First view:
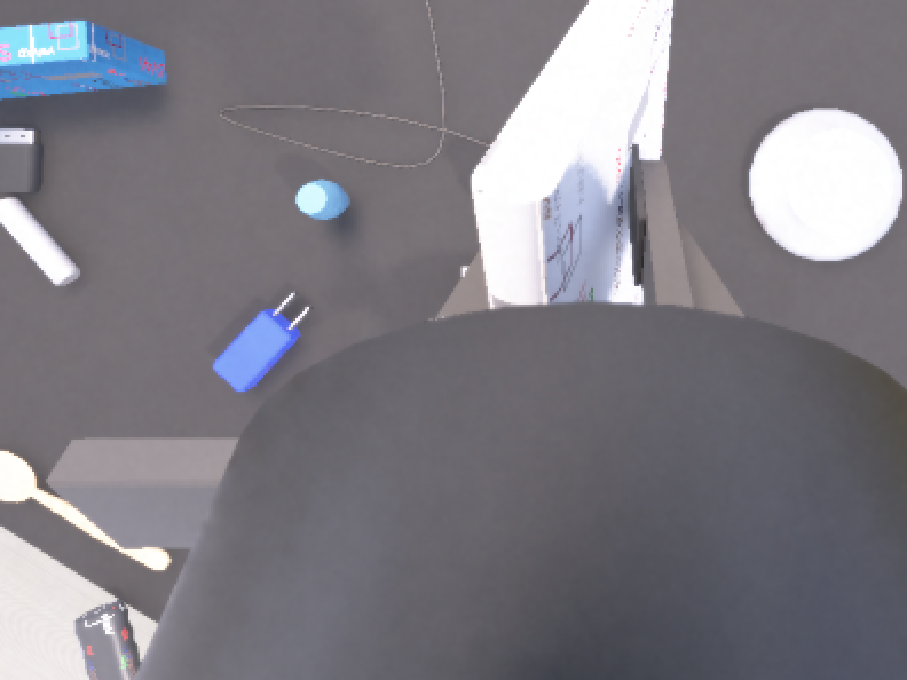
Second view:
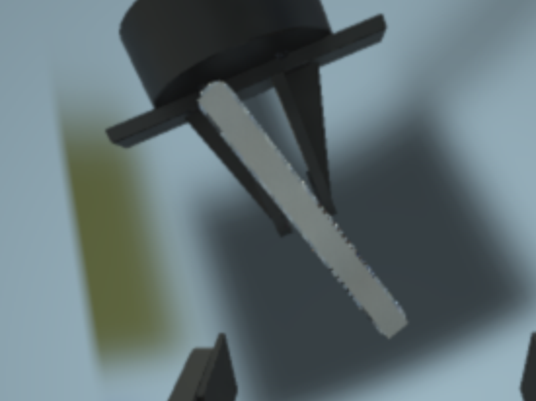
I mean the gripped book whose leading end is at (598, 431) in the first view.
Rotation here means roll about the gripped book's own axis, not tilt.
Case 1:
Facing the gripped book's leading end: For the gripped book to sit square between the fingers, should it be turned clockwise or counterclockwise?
Clockwise
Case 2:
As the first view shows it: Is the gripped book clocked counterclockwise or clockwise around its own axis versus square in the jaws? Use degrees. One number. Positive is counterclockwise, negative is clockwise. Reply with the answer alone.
-16
